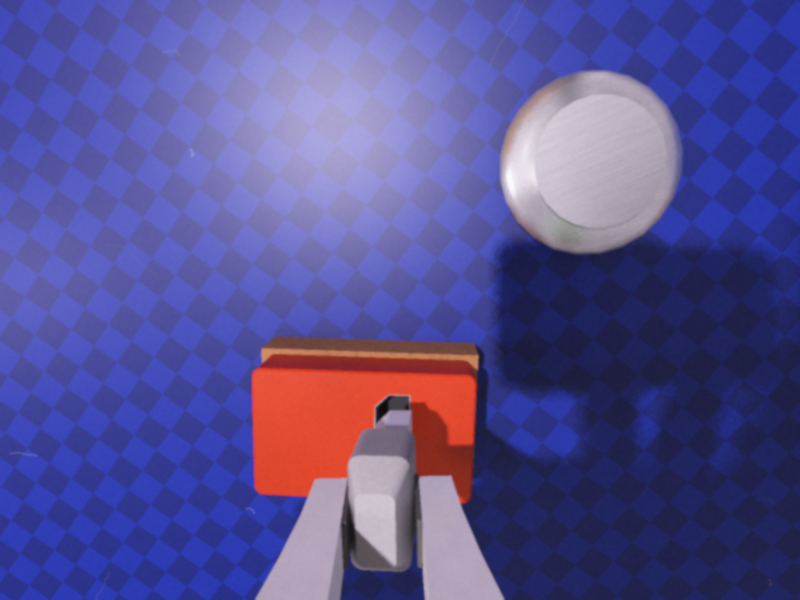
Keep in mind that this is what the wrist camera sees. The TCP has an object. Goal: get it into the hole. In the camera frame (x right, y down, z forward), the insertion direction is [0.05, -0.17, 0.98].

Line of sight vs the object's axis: 25.6°
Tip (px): (395, 452)
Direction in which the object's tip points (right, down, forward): [0.10, -0.17, 0.98]

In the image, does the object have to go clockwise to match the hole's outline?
Yes.

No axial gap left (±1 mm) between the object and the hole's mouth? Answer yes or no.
No

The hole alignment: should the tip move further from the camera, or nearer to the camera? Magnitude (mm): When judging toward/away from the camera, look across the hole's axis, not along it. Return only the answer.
Further, 2.2 mm

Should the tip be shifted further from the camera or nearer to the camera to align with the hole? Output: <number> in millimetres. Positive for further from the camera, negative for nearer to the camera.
2.2
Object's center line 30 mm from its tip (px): (378, 520)

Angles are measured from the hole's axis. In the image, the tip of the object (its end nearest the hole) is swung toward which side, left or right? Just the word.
right

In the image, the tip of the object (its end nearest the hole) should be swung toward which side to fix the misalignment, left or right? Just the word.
left

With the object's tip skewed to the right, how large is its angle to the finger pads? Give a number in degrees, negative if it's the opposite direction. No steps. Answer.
6.2
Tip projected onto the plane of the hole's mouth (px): (398, 428)
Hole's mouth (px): (391, 435)
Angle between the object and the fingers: 7.0°
